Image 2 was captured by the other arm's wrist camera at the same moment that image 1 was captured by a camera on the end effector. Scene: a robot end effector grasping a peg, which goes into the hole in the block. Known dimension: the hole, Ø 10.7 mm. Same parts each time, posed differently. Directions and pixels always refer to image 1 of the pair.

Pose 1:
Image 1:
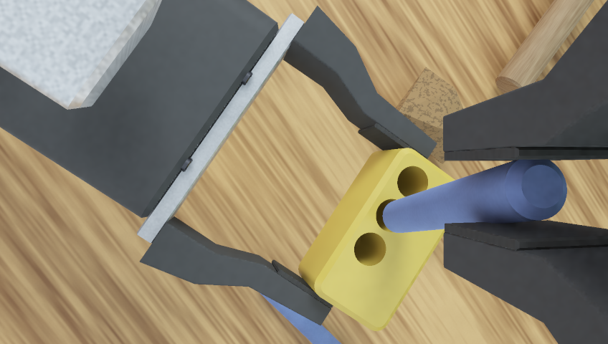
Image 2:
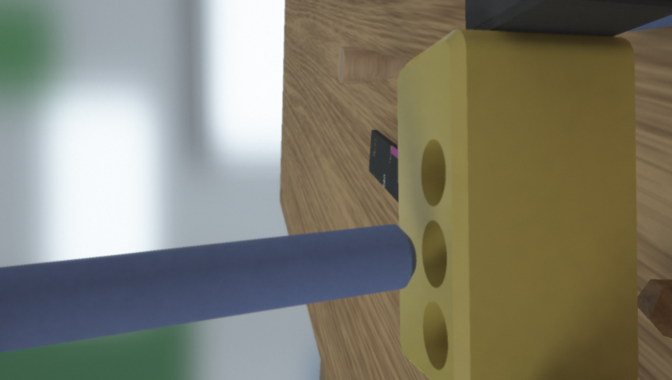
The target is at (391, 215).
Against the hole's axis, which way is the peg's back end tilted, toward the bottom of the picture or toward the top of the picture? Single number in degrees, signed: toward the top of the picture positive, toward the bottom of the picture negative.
7
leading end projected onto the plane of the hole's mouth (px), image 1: (391, 215)

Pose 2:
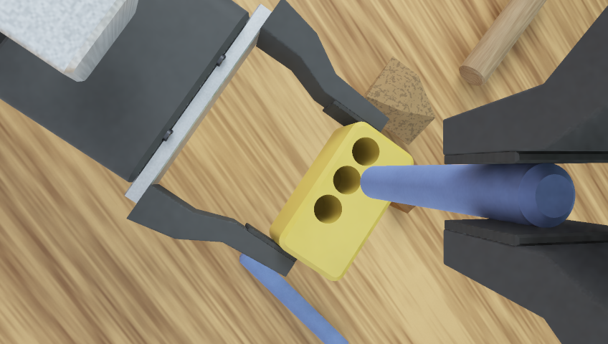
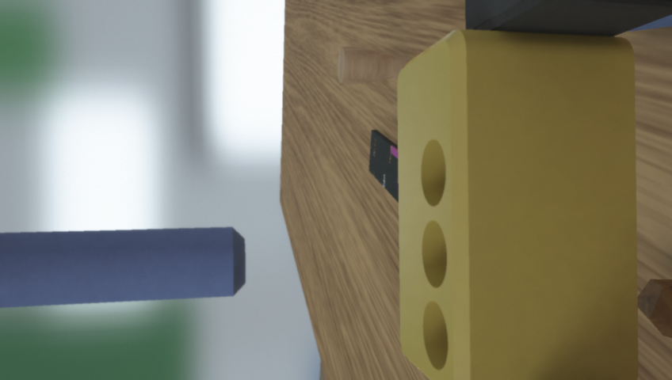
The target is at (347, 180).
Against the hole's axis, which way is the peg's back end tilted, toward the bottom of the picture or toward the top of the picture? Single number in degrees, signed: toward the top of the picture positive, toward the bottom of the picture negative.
0
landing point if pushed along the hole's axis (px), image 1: (347, 180)

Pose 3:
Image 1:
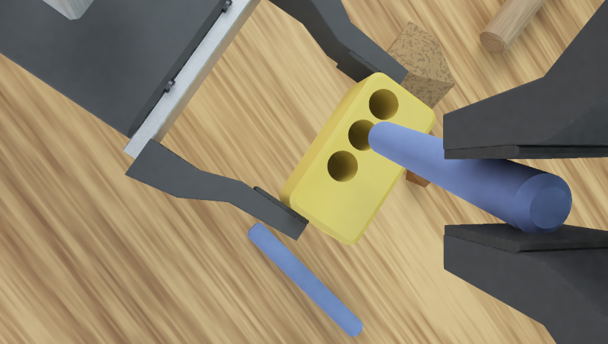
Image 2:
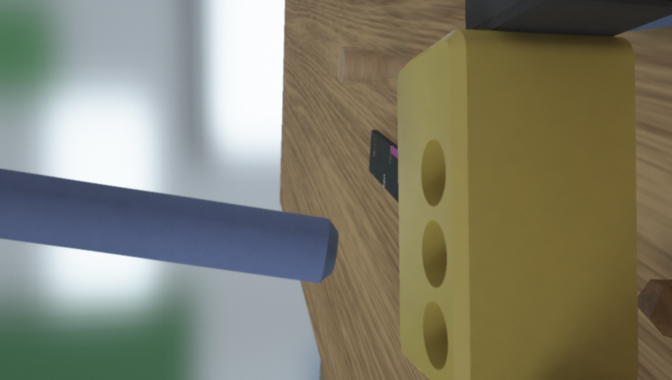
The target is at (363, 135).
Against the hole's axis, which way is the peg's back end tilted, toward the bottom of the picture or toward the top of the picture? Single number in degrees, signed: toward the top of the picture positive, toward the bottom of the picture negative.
-11
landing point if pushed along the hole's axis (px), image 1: (367, 139)

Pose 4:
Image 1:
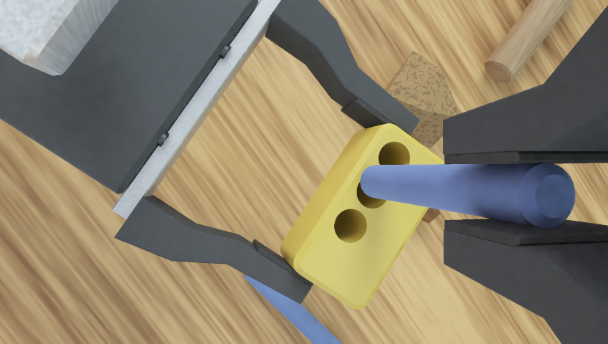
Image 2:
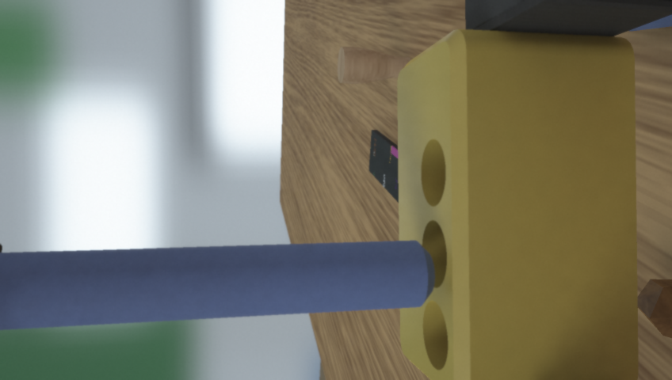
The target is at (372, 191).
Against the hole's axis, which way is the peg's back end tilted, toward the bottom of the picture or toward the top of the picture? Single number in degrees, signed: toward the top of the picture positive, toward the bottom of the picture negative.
0
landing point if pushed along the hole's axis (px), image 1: (371, 181)

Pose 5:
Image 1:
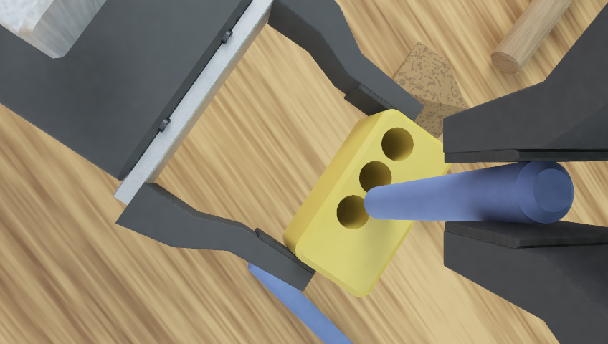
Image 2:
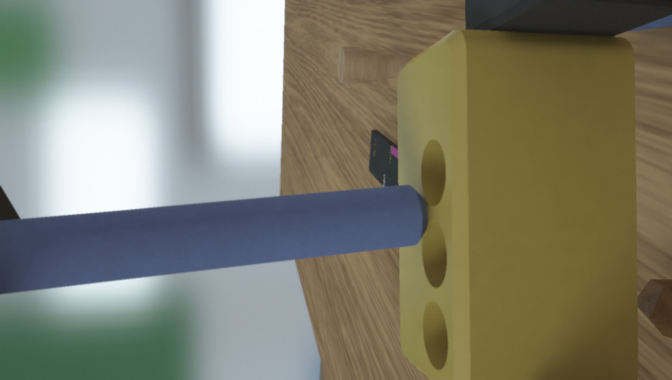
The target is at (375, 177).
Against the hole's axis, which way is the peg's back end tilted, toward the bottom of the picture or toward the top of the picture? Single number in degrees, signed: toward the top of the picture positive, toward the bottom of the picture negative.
5
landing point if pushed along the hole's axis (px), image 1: (377, 202)
